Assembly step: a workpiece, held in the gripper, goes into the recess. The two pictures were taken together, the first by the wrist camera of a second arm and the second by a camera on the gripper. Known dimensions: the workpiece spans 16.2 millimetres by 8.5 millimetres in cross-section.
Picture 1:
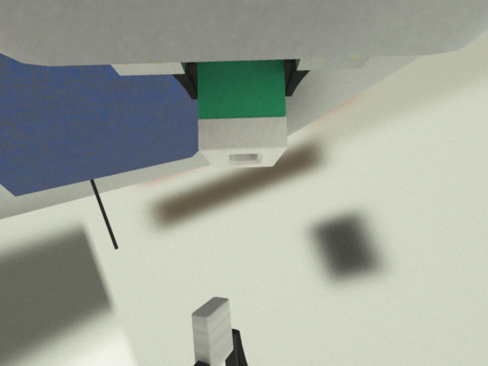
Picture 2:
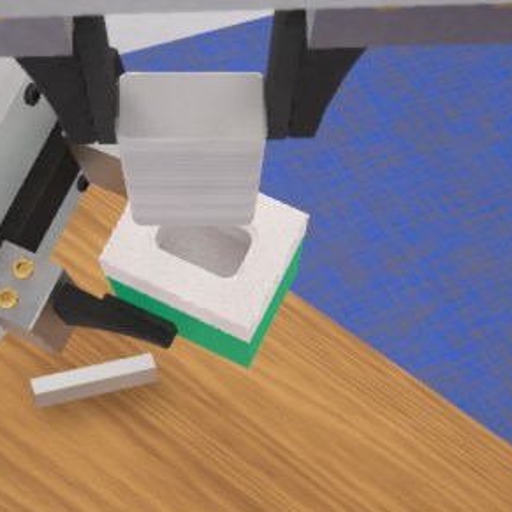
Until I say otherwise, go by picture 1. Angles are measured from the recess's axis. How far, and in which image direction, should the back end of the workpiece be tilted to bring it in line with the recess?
4° to the left

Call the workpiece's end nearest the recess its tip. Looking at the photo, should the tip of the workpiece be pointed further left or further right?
It should be pointed further right.

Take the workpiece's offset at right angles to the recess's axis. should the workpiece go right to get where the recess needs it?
yes

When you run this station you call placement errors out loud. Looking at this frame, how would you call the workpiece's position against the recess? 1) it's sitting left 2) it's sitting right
1

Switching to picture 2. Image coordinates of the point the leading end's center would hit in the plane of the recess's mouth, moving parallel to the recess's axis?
(209, 317)

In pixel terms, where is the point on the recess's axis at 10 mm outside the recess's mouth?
(200, 217)

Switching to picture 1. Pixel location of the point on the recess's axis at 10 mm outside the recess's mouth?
(244, 185)

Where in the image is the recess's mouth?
(243, 160)

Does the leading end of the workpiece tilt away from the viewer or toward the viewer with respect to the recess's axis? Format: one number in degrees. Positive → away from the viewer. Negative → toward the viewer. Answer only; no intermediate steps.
-1

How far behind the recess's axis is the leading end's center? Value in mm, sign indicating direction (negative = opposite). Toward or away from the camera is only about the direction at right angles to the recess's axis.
10

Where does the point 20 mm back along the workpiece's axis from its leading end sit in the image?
(215, 357)

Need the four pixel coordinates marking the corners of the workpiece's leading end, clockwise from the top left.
(191, 313), (214, 296), (228, 298), (207, 316)

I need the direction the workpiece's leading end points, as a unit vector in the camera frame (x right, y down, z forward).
[-0.09, -0.99, 0.07]

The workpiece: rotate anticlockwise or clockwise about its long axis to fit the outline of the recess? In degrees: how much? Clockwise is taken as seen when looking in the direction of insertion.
clockwise, 27°

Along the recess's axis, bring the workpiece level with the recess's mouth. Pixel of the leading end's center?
(209, 165)

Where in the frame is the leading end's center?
(211, 305)

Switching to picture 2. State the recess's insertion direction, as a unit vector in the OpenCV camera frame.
[0.06, 0.13, 0.99]

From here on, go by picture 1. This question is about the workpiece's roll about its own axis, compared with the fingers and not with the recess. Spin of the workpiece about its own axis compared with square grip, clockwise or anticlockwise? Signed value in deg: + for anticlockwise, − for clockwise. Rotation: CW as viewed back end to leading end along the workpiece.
-2

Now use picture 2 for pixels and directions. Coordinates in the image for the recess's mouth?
(202, 237)

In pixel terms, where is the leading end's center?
(193, 197)

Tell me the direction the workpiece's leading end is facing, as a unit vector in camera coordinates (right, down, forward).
[0.02, 0.18, 0.98]
